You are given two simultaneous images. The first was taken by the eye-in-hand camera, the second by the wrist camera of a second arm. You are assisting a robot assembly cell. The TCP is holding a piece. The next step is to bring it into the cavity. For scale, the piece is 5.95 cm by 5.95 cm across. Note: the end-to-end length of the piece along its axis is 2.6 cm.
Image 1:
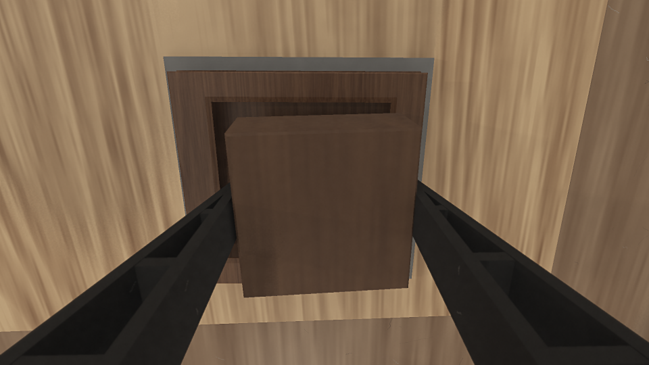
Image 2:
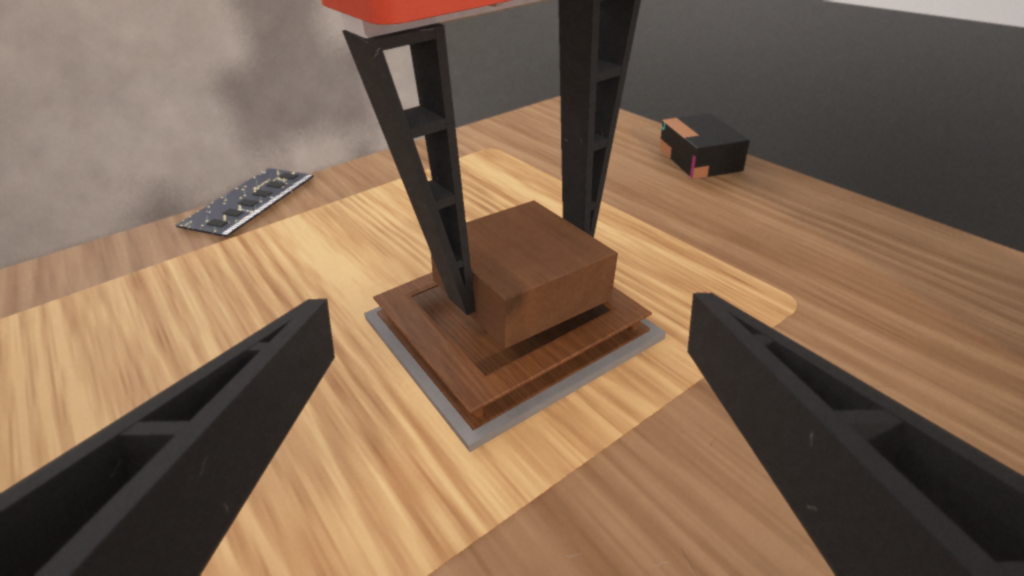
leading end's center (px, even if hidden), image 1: (321, 189)
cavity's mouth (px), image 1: (302, 187)
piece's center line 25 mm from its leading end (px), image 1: (326, 218)
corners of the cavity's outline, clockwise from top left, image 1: (210, 102), (391, 102), (380, 259), (226, 259)
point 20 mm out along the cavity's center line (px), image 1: (299, 207)
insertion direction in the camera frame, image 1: [-0.01, -0.34, 0.94]
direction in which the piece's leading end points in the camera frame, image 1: [-0.07, -0.36, 0.93]
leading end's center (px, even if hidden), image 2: (520, 290)
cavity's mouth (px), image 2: (507, 301)
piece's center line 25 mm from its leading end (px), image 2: (521, 244)
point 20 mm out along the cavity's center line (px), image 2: (504, 266)
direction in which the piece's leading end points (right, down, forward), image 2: [-0.01, 0.80, 0.60]
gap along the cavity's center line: 0.29 cm
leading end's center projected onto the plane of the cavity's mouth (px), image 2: (520, 295)
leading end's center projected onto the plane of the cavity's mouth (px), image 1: (321, 187)
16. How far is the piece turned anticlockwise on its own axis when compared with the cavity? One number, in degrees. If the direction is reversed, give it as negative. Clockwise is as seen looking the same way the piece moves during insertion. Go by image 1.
1
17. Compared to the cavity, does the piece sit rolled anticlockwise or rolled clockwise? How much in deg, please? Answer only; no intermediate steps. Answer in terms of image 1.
anticlockwise, 1 degree
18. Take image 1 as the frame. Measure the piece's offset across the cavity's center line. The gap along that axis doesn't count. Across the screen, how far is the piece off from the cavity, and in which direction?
7.5 mm to the right
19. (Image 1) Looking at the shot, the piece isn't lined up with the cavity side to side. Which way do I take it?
Left
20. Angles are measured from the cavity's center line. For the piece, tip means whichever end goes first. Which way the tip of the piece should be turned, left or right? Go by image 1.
It should be turned to the right.
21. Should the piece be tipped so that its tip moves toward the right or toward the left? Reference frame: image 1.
Its tip should move toward the right.
